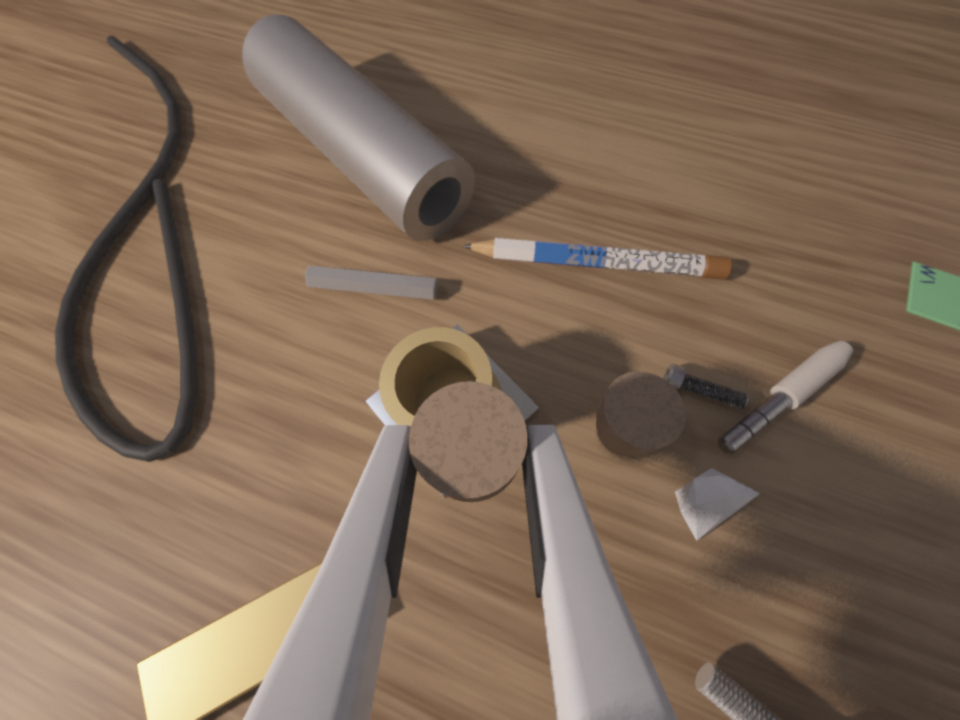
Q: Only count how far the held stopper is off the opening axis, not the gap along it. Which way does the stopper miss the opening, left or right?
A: right
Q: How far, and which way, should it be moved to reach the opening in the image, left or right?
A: 11.3 mm left
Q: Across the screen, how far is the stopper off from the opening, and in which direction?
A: 11.3 mm to the right
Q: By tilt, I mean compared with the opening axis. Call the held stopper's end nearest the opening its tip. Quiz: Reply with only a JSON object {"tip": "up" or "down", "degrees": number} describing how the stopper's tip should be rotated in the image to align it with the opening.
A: {"tip": "up", "degrees": 4}
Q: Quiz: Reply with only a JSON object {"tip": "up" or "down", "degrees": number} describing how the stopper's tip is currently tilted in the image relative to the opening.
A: {"tip": "down", "degrees": 4}
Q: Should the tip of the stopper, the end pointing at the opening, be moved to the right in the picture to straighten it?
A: Yes
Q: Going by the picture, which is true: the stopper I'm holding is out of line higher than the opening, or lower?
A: lower
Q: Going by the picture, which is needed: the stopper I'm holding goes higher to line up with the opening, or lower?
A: higher
